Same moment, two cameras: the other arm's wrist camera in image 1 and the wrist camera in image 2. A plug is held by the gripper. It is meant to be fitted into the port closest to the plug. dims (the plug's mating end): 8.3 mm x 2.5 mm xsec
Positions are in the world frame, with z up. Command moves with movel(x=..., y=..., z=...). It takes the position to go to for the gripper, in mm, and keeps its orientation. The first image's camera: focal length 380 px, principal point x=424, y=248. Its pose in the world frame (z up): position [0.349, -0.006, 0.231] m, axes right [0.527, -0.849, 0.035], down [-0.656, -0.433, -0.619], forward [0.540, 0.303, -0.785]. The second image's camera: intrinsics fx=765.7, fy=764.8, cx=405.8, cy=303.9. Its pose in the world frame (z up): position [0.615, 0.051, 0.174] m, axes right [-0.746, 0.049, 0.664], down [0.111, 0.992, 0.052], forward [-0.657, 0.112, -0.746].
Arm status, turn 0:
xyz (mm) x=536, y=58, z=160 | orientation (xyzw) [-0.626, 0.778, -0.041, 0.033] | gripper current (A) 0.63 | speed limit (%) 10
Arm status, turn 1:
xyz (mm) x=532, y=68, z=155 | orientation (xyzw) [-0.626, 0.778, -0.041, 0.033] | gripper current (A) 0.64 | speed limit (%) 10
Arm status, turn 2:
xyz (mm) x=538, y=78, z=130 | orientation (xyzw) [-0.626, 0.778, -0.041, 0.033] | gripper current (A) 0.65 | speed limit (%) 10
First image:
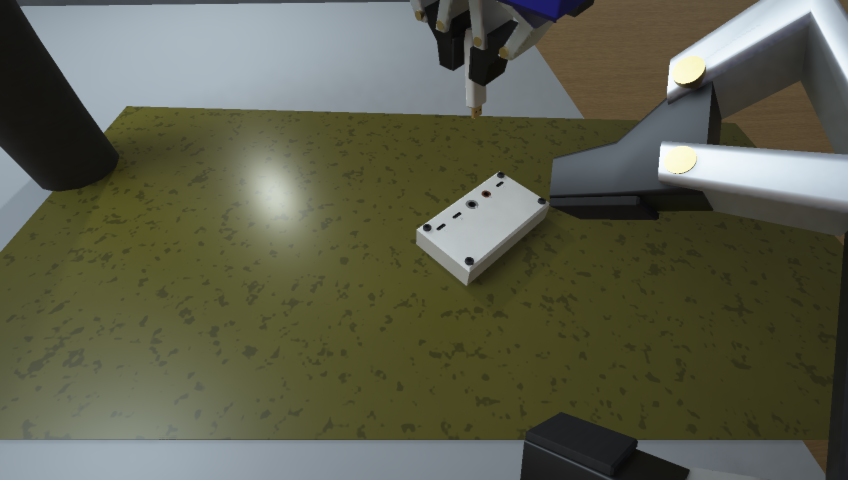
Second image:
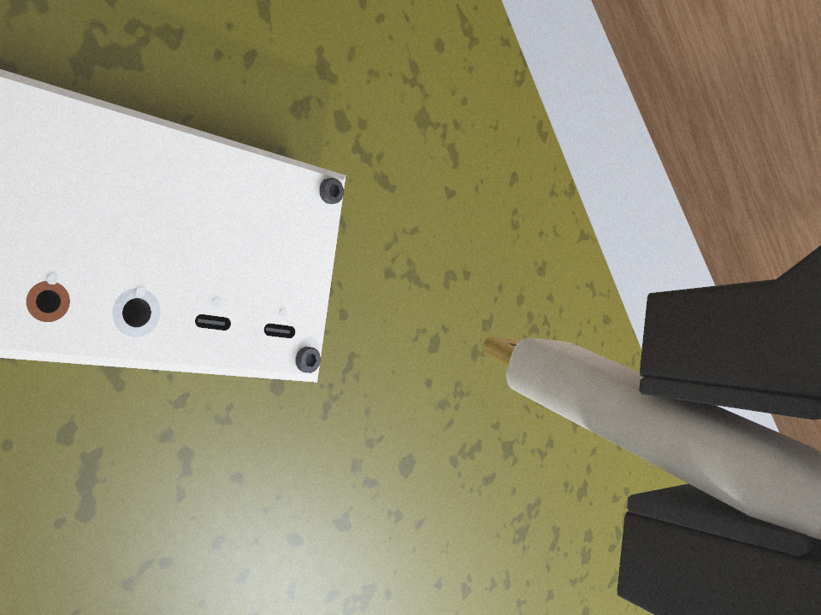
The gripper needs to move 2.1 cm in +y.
movel(x=538, y=99, z=130)
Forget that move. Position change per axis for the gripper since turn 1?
x=6, y=10, z=-25
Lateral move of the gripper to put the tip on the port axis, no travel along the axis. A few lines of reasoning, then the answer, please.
Now at x=538, y=78, z=130
Move by x=-1, y=3, z=0
x: 538 - 1 = 537
y: 78 + 3 = 81
z: 130 + 0 = 130
Answer: movel(x=537, y=81, z=130)
